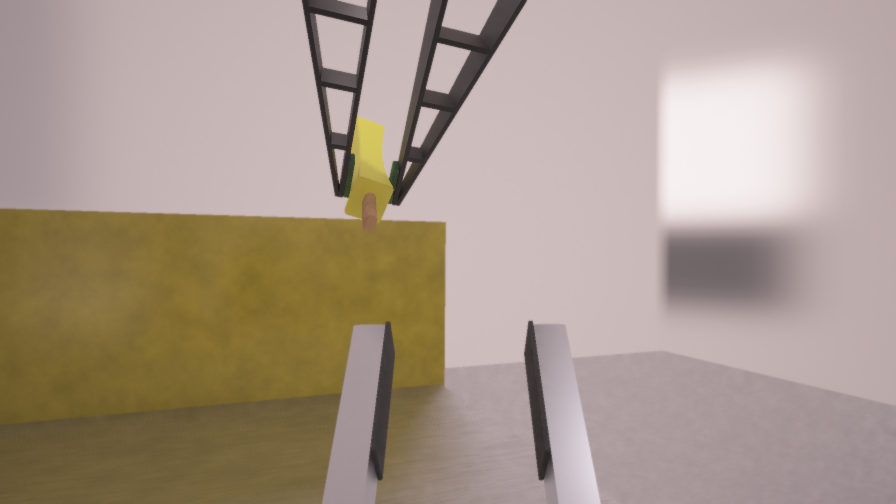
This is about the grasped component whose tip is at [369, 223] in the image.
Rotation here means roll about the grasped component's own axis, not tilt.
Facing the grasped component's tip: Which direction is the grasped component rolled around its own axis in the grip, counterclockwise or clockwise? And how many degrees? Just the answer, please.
clockwise, 9.9°
